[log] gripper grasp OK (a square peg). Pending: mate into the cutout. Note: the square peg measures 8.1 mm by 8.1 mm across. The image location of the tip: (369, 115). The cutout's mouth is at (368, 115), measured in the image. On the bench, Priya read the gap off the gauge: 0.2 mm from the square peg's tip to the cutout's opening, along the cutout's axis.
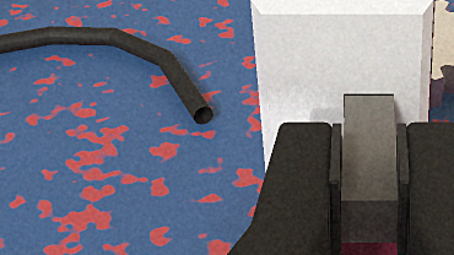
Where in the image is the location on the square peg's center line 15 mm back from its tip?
(369, 168)
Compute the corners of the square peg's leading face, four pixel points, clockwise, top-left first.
(344, 95), (393, 95), (392, 135), (345, 135)
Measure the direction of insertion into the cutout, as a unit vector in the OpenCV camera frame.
[0.00, -0.61, 0.79]
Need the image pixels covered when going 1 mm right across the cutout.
5.9
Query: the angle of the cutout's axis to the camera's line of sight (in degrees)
34
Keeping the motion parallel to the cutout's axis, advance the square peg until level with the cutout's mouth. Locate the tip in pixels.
(369, 115)
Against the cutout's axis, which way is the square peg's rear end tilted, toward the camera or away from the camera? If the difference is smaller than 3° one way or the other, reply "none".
none
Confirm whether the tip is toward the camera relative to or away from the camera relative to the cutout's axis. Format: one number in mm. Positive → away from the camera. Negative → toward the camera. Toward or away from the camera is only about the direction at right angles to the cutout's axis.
0.0
